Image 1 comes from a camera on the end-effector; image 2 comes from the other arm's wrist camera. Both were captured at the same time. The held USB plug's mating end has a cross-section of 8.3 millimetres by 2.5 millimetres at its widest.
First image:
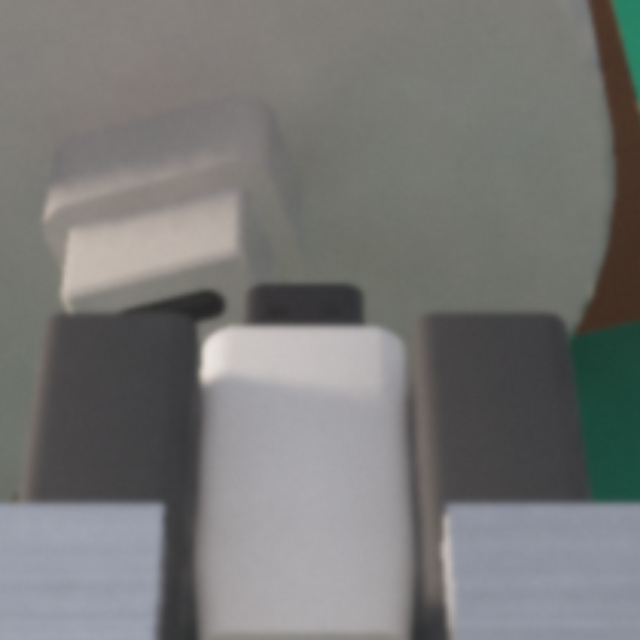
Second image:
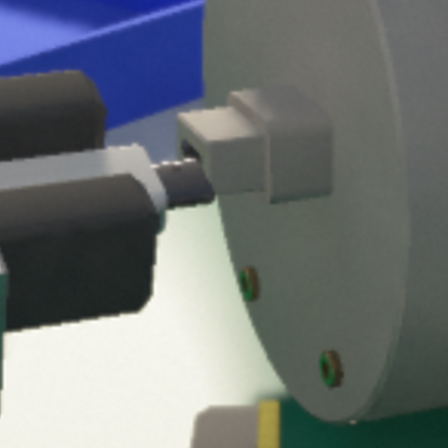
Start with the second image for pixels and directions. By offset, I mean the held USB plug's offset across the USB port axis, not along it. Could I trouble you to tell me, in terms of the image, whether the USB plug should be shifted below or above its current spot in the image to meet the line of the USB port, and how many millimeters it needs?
Above, 3.7 mm
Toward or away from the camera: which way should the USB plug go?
Away from the camera
